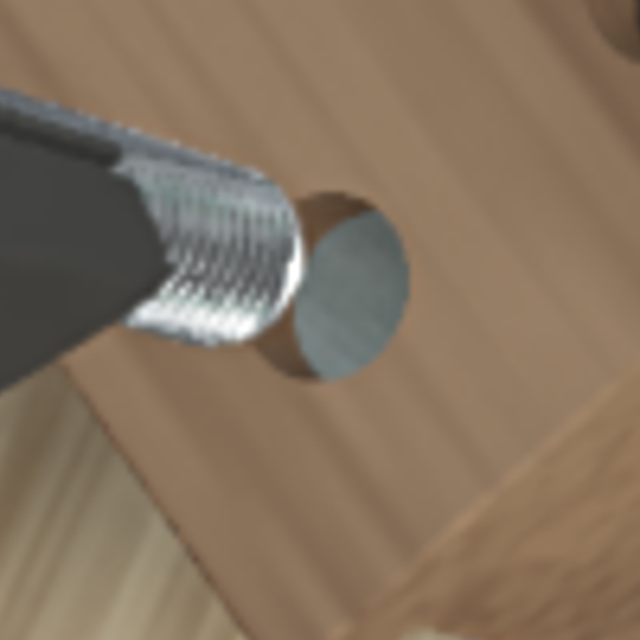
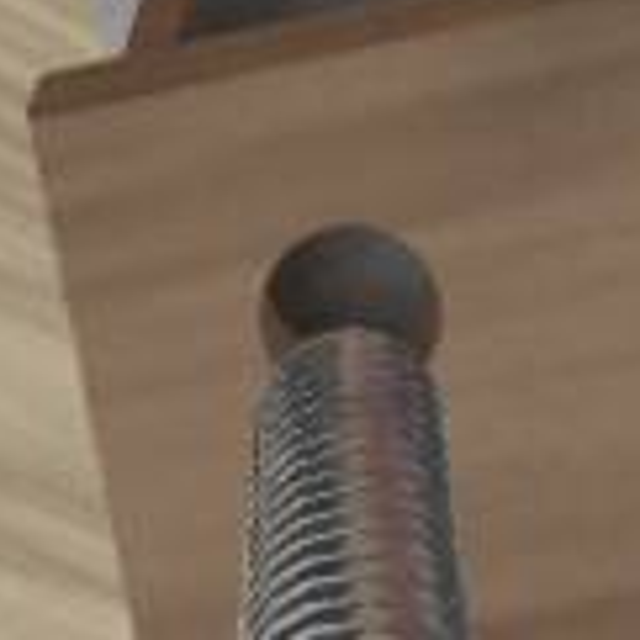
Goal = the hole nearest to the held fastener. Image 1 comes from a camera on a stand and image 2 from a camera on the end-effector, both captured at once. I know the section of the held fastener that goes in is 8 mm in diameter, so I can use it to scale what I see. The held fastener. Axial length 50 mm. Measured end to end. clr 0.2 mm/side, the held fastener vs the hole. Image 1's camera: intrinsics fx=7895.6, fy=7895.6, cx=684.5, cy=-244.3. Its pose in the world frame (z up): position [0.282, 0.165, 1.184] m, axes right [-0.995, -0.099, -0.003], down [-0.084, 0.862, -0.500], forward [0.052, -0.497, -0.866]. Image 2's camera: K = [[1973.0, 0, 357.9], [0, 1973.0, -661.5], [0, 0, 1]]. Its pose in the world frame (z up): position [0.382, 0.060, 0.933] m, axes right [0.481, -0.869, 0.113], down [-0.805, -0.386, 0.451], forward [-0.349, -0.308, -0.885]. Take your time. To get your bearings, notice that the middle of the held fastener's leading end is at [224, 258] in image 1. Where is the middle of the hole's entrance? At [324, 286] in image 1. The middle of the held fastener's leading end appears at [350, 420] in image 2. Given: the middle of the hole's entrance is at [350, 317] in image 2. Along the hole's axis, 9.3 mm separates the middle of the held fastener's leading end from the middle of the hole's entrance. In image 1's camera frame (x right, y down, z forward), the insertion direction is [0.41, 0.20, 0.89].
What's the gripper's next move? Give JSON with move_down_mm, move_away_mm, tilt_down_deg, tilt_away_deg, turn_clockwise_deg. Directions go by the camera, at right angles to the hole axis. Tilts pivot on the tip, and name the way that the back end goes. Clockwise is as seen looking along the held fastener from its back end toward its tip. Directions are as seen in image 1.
{"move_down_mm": -0.1, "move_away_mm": 0.0, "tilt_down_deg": 0, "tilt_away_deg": 0, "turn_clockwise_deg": 0}
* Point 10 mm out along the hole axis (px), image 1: [218, 253]
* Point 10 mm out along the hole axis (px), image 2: [352, 431]
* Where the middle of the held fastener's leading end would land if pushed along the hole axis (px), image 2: [348, 315]
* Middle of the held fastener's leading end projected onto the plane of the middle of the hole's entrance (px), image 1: [323, 289]
